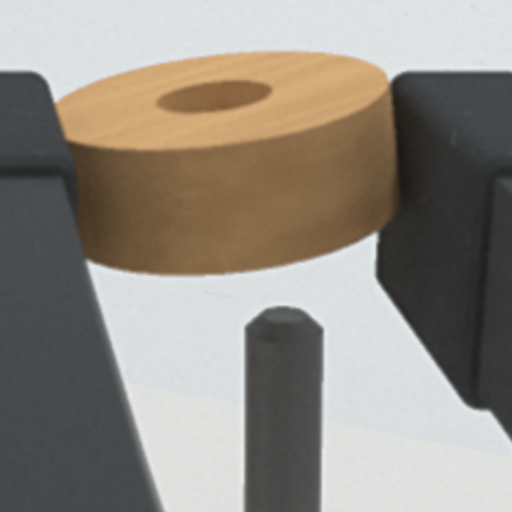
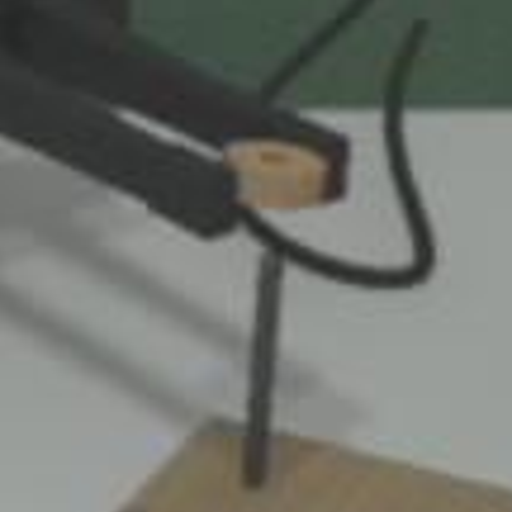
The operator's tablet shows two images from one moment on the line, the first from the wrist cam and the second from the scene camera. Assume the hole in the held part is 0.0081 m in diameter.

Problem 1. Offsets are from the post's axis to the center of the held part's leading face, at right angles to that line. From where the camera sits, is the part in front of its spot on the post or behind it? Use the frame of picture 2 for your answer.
behind

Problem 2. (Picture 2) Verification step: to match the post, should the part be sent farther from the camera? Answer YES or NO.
NO

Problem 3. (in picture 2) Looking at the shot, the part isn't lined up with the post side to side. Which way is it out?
Left

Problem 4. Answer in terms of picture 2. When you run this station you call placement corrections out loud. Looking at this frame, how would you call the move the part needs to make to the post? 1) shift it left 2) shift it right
2

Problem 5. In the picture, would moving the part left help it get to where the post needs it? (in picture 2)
No

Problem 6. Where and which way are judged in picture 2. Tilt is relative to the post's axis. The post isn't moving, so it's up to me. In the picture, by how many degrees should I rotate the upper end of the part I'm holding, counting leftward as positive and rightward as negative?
4.9°

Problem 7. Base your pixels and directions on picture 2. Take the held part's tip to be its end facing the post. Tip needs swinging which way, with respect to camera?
Away from the camera.

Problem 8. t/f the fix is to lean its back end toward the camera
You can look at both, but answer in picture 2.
true
